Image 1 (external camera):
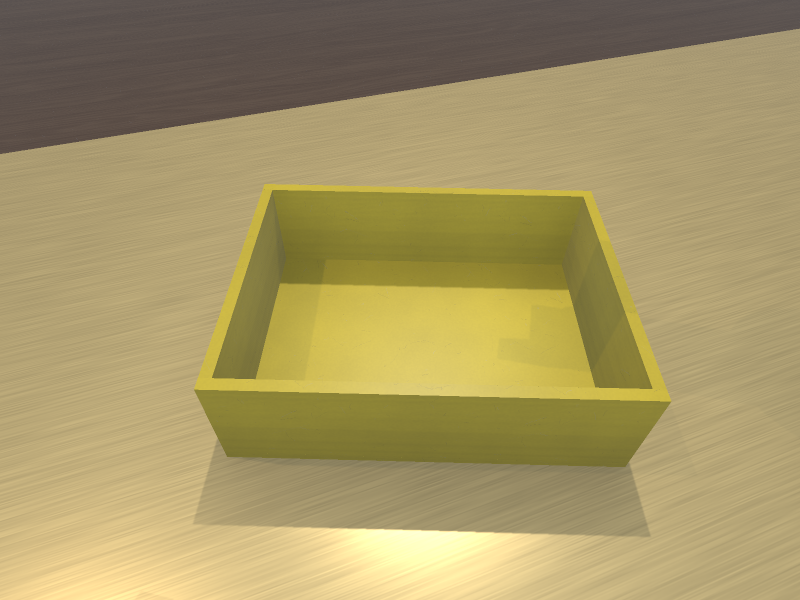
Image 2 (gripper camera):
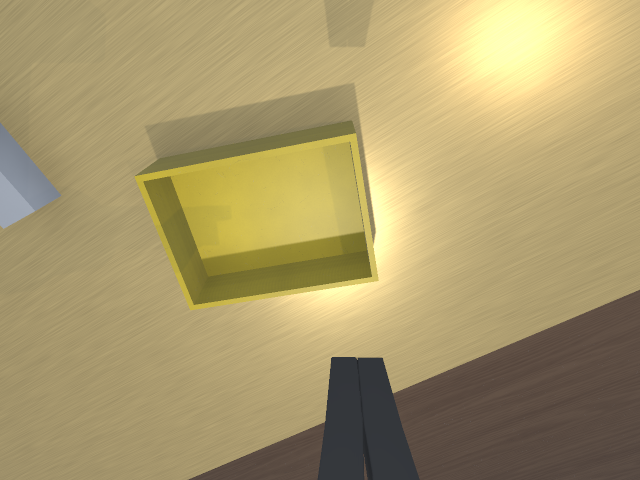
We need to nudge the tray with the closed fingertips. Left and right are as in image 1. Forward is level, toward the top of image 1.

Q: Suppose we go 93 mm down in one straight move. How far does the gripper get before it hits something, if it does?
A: All the way
